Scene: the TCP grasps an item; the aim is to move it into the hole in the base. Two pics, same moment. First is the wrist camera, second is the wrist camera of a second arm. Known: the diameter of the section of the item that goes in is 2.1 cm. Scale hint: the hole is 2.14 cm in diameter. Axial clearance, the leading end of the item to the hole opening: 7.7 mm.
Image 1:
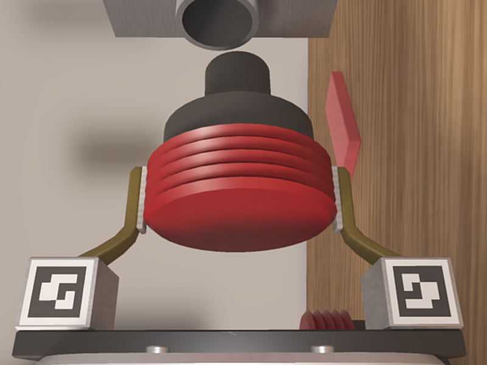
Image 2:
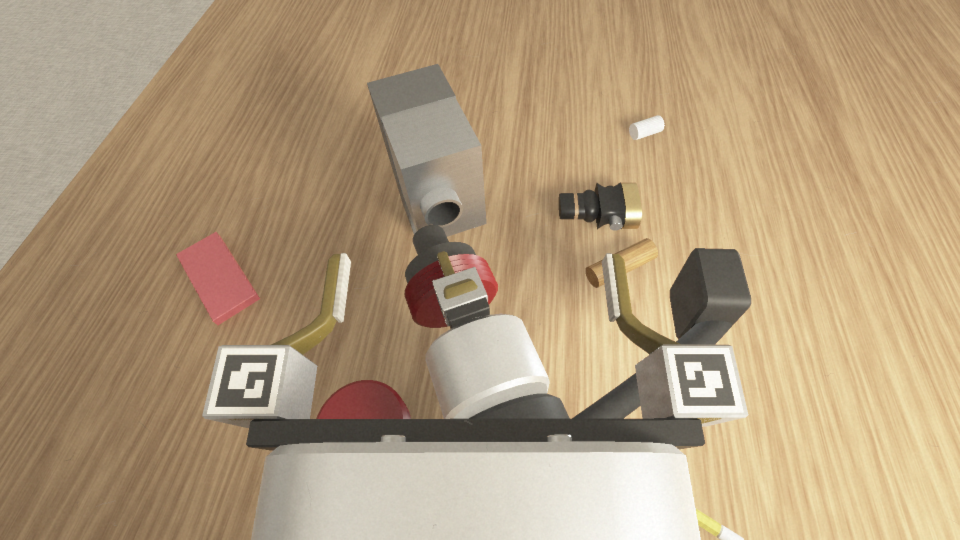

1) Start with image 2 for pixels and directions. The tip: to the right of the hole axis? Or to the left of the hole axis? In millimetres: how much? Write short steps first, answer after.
Tip at (427, 235), hole at (444, 214)
Gap along the axis ≈ 7.7 mm
Pushed straight in, it lands at (424, 226)
Its miss has a component of 22.8 px to the left
Scale that way ≈ 1.57 px/mm
Offset = 22.8 / 1.57 = 14.5 mm
=> 14.5 mm left
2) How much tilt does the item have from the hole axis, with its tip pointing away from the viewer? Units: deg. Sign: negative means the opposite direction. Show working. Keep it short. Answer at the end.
If it were straight, the item would be seen about 52° from end-on
It's seen about 54° from end-on
Its tail end leans 54 - 52 = 2° away from the viewer, so its tip points toward the viewer
=> -2
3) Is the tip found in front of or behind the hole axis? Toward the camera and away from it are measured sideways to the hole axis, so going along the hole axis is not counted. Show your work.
Image 2: tip at (427, 235), hole at (444, 214)
Image 1: tip at (237, 72), hole at (217, 22)
Let g be the gap along the axis, d the offset away from image 2's camera, and s the offset to the right in image 2
s ≈ -14.5 mm
In image 2 it looks 8.5 mm out along the axis: 0.77 g + 0.63 d + 0.02 s = 8.5
In image 1 it looks 6.9 mm across the axis (right is positive): 0.98 d - 0.17 s = 6.9
Solving: g = 7.7 mm, d = 4.5 mm
=> behind
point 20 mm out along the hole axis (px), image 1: (215, 75)
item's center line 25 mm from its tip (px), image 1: (238, 137)
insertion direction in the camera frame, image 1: [0.00, -0.91, 0.42]
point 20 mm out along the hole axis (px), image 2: (454, 237)
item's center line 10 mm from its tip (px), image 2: (433, 247)
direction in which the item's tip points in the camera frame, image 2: [-0.37, -0.79, 0.50]
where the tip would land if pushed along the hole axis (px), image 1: (237, 53)
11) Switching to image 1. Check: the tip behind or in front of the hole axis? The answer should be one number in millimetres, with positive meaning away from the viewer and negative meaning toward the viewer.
13.7
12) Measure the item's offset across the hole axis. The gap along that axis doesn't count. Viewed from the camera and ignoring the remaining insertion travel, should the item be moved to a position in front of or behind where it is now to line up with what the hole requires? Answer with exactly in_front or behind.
in_front
